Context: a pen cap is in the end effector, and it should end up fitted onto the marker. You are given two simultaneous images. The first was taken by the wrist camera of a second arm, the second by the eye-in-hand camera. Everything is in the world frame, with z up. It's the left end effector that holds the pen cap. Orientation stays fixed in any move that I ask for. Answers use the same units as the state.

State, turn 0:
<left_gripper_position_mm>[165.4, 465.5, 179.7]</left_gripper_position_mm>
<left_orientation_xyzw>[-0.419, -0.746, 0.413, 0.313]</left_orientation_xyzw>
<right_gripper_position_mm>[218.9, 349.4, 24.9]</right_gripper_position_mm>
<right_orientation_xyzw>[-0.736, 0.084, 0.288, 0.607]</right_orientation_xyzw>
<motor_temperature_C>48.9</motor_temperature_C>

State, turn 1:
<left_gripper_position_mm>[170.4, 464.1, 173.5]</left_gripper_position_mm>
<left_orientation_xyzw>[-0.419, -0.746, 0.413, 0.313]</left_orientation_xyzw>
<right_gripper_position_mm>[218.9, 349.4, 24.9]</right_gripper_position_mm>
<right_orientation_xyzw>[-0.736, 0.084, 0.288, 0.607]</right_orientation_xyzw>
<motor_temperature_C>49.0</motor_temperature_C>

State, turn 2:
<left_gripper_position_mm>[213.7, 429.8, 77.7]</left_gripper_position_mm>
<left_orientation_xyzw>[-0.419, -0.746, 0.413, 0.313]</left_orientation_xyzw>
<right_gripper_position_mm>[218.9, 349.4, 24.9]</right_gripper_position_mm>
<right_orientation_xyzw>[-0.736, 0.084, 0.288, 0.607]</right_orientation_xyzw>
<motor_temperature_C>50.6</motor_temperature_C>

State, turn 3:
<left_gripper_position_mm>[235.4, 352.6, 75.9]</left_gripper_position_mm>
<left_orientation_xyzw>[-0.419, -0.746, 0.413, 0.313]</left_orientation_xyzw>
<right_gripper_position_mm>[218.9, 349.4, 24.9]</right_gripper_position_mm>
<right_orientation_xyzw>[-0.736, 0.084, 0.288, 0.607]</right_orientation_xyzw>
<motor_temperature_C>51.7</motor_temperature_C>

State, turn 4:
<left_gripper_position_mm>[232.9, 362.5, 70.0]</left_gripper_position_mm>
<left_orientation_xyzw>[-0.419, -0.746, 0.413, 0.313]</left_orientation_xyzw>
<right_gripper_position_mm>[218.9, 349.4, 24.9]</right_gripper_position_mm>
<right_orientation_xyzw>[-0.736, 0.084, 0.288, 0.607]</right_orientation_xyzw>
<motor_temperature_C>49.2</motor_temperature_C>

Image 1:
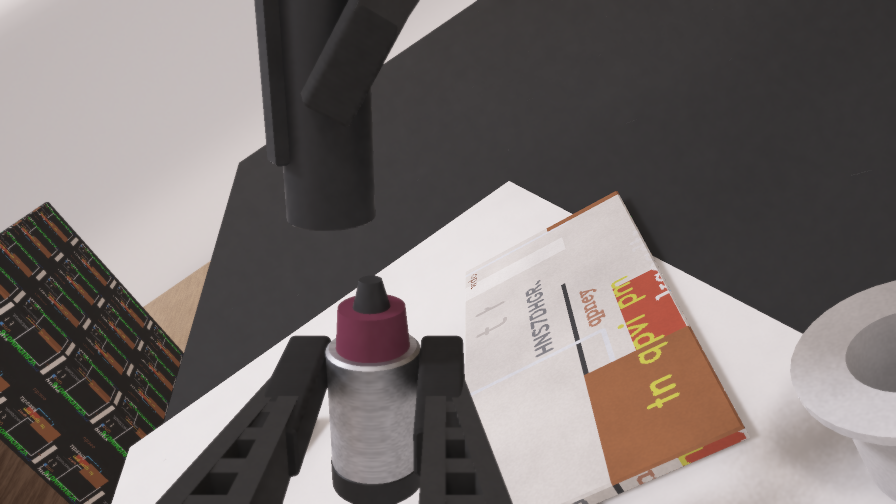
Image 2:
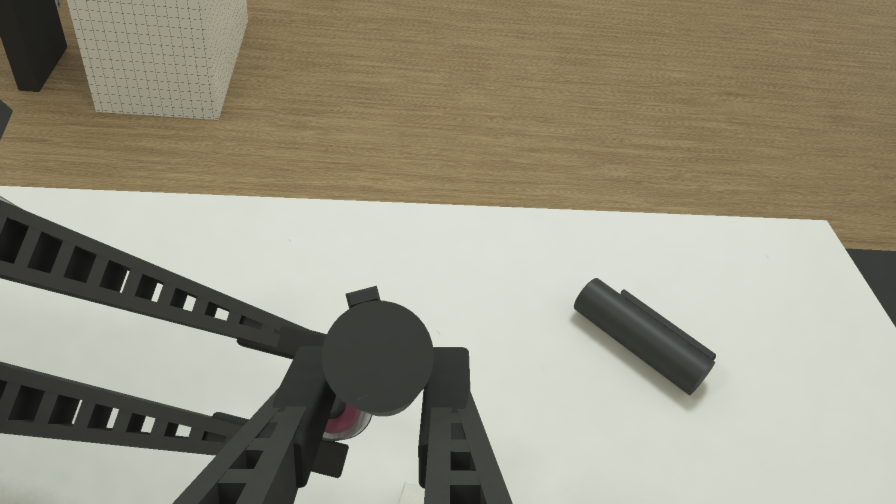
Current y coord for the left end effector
362.5 mm
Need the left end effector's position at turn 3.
[235.4, 352.6, 75.9]
